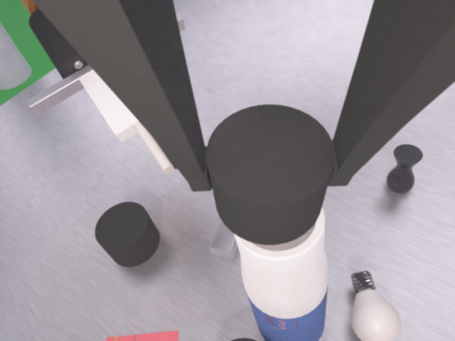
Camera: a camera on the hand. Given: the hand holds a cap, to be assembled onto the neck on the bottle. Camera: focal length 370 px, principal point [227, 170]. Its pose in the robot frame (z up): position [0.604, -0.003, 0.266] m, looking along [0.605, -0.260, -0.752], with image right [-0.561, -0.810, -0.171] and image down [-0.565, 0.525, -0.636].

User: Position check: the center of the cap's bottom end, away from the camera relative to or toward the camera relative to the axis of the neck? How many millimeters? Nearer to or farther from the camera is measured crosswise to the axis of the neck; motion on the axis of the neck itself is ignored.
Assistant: Away, 4.9 mm

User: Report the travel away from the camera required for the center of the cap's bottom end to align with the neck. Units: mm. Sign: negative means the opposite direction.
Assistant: -4.9

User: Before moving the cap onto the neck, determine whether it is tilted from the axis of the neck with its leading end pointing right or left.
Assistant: Left

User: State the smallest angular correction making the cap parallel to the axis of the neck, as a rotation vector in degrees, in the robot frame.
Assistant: [-1, 8, 0]

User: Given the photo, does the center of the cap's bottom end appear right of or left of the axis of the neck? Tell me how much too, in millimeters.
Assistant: Left, 2.6 mm

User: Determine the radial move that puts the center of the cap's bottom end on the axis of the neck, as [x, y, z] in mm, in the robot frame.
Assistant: [-5.5, 0.4, 0.0]

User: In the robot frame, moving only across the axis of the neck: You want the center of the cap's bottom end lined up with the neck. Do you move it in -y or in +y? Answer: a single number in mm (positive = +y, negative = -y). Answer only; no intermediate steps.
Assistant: 0.4

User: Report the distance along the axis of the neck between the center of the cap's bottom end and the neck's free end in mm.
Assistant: 9.2 mm

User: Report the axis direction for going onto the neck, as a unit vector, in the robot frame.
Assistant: [0.00, 0.00, -1.00]

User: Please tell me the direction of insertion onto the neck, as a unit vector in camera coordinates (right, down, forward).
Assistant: [0.17, 0.64, 0.75]

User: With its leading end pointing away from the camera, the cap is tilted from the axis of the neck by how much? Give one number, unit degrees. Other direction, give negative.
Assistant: 6

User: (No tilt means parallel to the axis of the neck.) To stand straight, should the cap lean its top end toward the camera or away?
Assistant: away

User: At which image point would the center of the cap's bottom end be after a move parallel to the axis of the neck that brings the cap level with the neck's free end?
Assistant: [269, 208]

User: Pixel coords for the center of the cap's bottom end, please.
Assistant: [267, 195]

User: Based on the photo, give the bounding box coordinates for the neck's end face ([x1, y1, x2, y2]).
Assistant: [233, 181, 322, 257]

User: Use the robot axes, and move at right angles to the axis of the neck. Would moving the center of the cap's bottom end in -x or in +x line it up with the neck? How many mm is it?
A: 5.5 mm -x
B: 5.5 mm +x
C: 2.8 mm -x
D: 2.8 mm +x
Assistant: A
